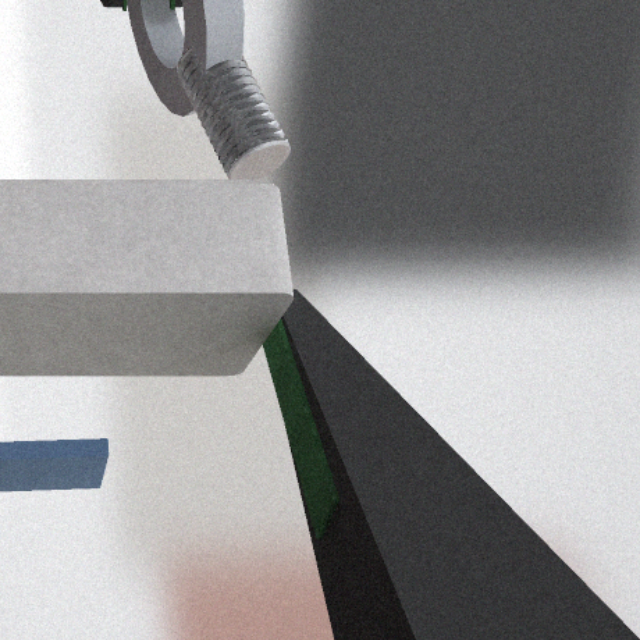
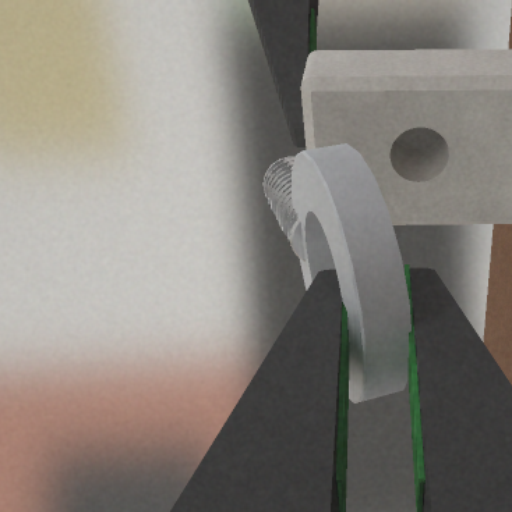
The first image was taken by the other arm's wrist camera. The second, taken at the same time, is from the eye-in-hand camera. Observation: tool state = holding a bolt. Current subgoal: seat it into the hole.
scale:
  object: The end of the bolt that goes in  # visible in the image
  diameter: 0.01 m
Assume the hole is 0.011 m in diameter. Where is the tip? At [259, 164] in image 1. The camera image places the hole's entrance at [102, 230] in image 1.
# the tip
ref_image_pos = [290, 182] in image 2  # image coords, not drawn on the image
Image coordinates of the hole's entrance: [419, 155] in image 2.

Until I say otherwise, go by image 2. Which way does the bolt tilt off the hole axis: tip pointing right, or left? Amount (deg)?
19° left
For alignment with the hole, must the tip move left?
No
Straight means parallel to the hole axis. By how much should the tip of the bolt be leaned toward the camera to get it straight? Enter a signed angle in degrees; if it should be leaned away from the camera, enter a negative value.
5°
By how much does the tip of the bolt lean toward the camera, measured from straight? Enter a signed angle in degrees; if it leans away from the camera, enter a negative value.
-5°
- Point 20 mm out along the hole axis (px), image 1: [101, 114]
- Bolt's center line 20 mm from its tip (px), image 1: [206, 58]
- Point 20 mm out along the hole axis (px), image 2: [425, 210]
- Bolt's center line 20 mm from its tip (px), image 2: [321, 235]
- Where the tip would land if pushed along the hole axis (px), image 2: [296, 154]
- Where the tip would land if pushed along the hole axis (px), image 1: [267, 229]
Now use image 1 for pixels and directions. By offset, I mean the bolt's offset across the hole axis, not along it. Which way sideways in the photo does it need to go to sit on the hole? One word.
left
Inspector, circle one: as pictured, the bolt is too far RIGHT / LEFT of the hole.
Right
